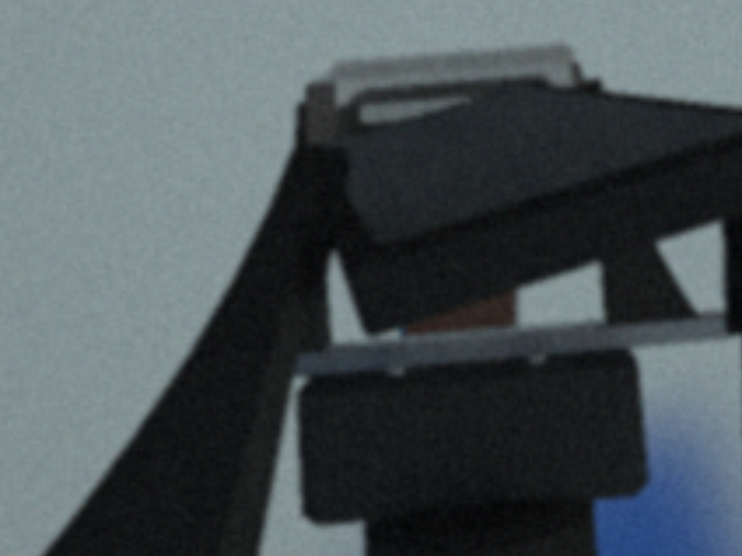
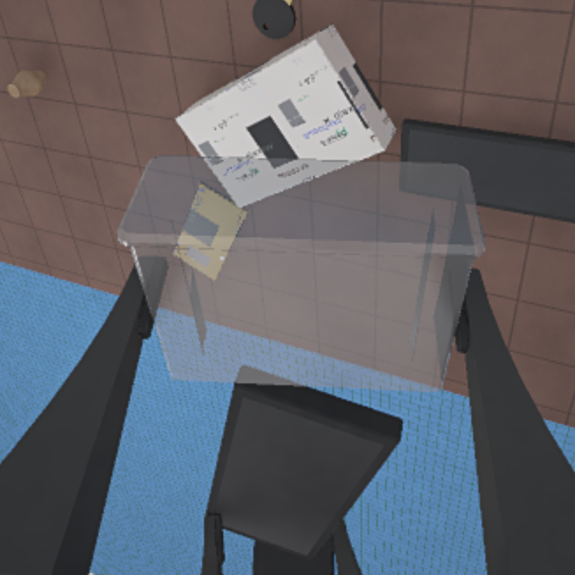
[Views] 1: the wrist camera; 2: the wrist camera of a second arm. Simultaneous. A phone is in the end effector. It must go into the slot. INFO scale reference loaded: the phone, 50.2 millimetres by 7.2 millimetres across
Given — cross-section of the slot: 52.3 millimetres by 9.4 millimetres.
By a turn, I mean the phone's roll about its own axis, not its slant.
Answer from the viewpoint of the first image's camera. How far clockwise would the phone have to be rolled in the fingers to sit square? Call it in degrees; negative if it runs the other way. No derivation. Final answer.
18
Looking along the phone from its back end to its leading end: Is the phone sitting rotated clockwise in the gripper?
no
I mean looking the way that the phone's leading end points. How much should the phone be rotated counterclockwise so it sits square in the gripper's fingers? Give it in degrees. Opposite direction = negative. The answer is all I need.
-18
